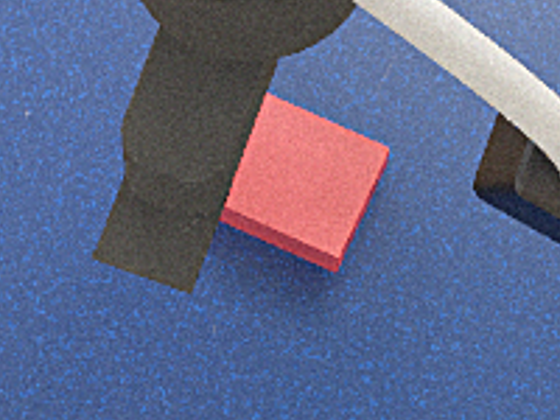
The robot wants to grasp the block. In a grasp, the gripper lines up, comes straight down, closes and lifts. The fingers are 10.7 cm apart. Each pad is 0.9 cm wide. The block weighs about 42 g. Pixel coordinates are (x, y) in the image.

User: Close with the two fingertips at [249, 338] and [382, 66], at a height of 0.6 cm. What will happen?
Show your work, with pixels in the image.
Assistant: Way in: clear.
The fingers overlap it by 1.6 cm from their tips.
Width at the pads: 4.1 cm
Once gripped, the pads press on it head-on.
Weight: about 42 g
Center of mass: [296, 181], 0.9 cm horizontally from the middle of where it's gripped
The pads can hold that.
Answer: It's held firmly, and lifts cleanly.
